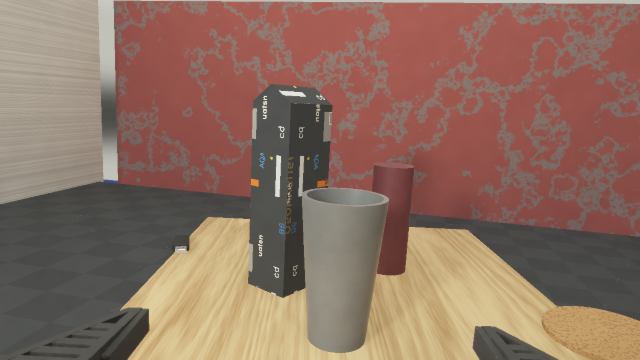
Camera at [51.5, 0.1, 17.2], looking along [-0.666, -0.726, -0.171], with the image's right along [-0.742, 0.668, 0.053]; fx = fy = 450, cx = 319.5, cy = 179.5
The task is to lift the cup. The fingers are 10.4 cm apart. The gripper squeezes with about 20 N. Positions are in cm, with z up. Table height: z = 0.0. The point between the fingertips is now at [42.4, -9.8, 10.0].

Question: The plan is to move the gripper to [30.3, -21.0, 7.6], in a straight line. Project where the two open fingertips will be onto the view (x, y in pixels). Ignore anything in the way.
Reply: [260, 240] and [411, 248]

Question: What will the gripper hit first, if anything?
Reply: Nothing

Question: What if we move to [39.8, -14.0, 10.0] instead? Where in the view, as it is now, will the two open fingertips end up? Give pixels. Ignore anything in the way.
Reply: [173, 264] and [415, 277]

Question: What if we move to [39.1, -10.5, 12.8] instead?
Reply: [231, 218] and [511, 233]
